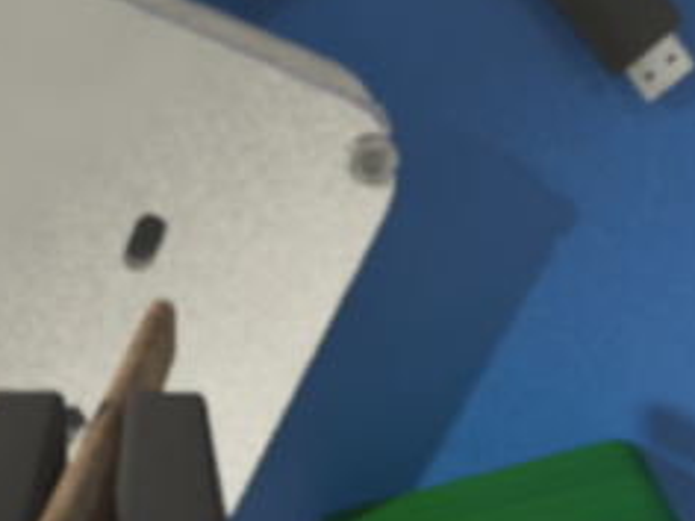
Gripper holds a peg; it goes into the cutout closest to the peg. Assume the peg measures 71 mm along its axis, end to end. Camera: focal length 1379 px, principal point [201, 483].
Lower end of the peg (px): [161, 332]
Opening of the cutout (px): [145, 243]
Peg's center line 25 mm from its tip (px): [134, 395]
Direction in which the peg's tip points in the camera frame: [0.08, -0.35, 0.93]
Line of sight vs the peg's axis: 16°
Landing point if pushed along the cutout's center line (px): [171, 226]
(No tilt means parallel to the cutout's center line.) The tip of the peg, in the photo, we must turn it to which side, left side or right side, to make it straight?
left
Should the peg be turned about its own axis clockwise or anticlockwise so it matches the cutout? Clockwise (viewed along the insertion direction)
Clockwise
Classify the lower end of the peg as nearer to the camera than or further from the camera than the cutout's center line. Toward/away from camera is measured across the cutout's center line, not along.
Nearer
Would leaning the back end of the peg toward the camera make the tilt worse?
Yes
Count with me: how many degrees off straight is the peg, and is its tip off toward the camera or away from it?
9 degrees, away from the camera.
